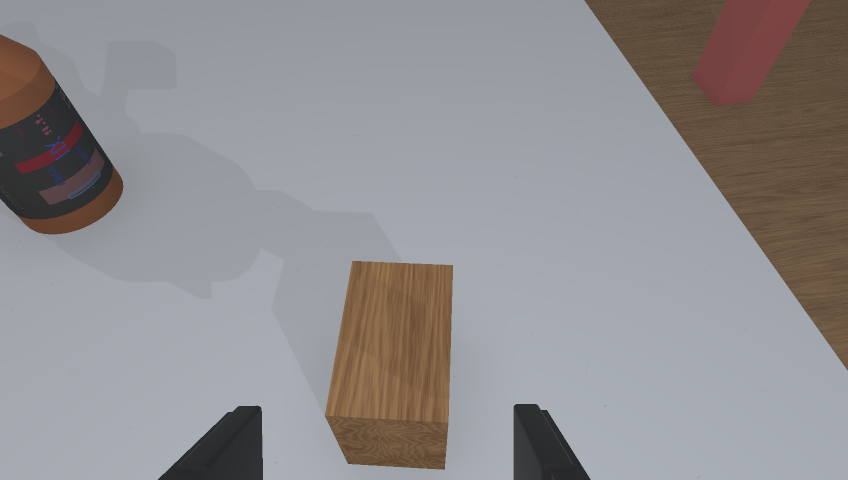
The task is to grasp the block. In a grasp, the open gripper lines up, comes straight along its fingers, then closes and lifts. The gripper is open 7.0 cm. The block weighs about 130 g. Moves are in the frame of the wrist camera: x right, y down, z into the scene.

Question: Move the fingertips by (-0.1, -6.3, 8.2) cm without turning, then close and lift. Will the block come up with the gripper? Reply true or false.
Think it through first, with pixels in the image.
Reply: Open fingertips: (319, 230) and (478, 229)
Their height above the table: 7.9 cm
Way in: clear.
Between the pads: nothing. They close 0.8 cm to the side of it.
Answer: false

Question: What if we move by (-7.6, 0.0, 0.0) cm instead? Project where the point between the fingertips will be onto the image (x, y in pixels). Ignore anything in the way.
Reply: (117, 449)

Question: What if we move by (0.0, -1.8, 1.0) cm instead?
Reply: (390, 374)

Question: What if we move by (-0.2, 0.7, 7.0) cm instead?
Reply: (395, 398)
